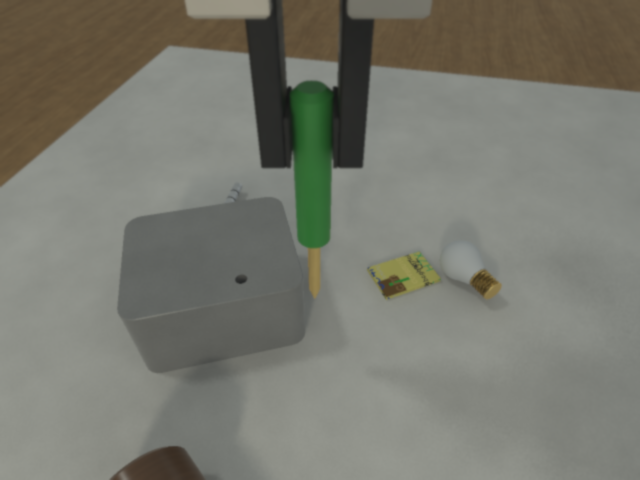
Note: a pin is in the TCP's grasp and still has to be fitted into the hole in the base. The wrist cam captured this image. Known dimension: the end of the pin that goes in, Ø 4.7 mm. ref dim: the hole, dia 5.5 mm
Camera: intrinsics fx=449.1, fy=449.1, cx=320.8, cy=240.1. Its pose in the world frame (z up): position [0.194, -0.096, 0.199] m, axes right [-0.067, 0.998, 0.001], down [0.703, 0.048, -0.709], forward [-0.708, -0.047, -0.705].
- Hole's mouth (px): (241, 279)
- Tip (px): (314, 298)
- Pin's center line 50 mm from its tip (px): (313, 206)
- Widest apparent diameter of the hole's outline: 12 px
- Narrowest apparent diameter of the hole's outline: 9 px
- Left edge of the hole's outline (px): (235, 279)
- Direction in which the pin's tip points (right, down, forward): [0.00, 0.71, 0.71]
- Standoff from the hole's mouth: 5.5 mm
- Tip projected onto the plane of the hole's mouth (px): (314, 306)
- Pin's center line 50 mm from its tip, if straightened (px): (313, 206)
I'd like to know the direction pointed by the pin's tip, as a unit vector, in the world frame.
[0.00, 0.00, -1.00]
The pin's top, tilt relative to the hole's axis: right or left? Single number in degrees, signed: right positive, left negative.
0
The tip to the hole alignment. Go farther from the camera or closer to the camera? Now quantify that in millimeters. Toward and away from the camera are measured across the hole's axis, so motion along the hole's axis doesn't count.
Farther, 19.9 mm
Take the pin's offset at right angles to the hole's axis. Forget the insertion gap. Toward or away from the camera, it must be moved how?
Away from the camera
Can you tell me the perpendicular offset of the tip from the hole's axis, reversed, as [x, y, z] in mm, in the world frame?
[-12.7, -34.3, 0.0]
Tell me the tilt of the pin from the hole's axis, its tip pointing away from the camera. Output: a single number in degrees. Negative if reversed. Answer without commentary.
0
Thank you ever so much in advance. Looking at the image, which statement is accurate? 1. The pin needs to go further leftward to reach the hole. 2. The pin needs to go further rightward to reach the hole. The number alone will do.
1
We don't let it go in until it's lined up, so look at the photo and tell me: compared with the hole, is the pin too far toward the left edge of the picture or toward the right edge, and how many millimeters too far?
Toward the right edge, 30.6 mm
